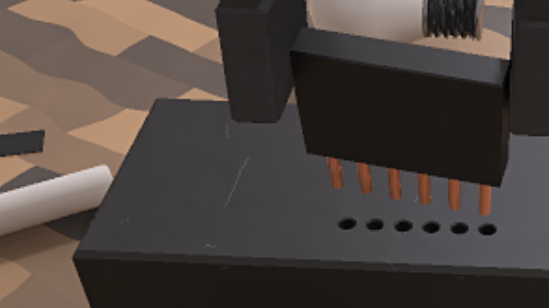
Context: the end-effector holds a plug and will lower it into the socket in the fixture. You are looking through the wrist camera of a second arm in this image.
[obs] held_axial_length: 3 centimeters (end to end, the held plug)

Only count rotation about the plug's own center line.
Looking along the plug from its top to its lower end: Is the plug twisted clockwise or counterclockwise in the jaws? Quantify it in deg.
Clockwise, 11°
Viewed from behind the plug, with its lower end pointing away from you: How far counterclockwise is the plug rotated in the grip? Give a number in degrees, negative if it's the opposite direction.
-11
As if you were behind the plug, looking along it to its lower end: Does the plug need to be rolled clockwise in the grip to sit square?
No
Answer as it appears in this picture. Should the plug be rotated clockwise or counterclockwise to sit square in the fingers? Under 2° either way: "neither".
Counterclockwise
